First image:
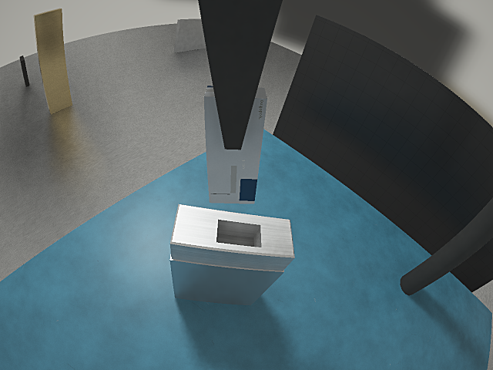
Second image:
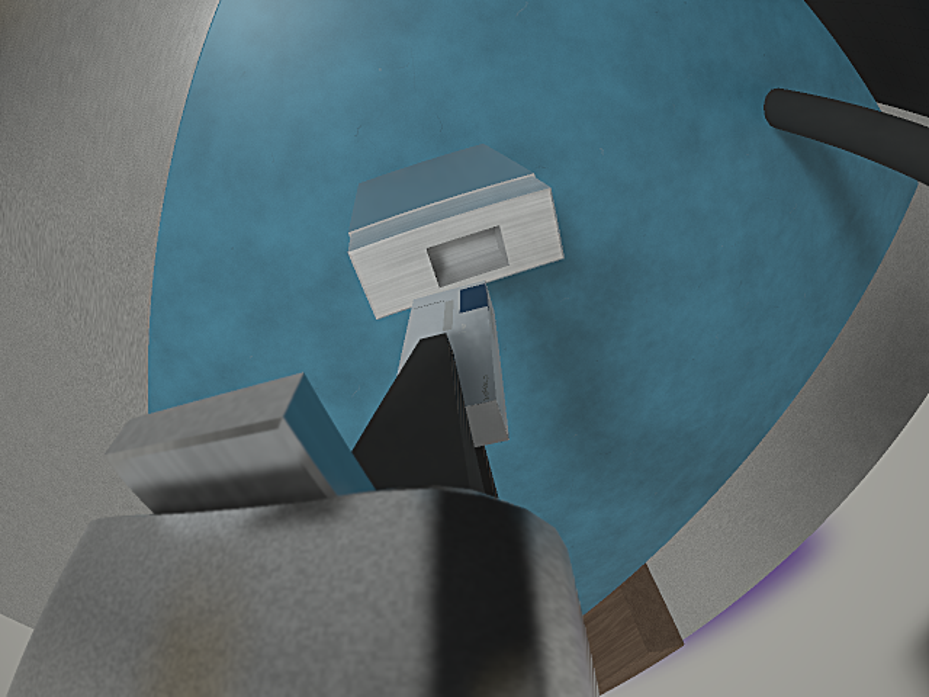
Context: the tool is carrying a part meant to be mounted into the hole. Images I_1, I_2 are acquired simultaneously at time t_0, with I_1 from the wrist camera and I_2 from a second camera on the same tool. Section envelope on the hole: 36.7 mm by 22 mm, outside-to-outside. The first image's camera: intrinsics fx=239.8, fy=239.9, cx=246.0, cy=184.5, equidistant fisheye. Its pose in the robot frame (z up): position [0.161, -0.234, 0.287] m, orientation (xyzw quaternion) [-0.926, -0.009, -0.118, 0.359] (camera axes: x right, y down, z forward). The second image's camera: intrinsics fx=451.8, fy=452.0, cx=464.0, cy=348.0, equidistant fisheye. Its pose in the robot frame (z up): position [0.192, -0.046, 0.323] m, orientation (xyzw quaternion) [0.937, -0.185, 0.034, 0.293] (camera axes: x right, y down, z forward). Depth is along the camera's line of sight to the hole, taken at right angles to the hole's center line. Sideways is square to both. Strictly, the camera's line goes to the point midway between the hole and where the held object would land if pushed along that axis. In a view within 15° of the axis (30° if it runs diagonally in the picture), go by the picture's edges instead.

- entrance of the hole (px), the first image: (239, 233)
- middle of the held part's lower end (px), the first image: (232, 195)
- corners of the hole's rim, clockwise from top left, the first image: (218, 219), (260, 224), (261, 247), (216, 242)
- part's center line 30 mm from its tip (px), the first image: (233, 159)
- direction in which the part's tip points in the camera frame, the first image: [-0.06, 0.72, 0.69]
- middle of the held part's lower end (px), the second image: (454, 305)
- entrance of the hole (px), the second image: (468, 256)
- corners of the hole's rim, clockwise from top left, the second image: (425, 248), (499, 225), (509, 265), (439, 287)
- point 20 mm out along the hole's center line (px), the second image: (477, 273)
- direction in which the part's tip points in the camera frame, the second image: [0.00, -0.54, 0.84]
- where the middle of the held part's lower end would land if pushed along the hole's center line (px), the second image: (440, 263)
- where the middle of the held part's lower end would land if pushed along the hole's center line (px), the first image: (222, 229)
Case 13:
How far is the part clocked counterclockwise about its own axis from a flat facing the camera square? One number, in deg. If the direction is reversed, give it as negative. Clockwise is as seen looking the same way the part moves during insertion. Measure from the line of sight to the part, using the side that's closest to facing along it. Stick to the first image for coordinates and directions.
0
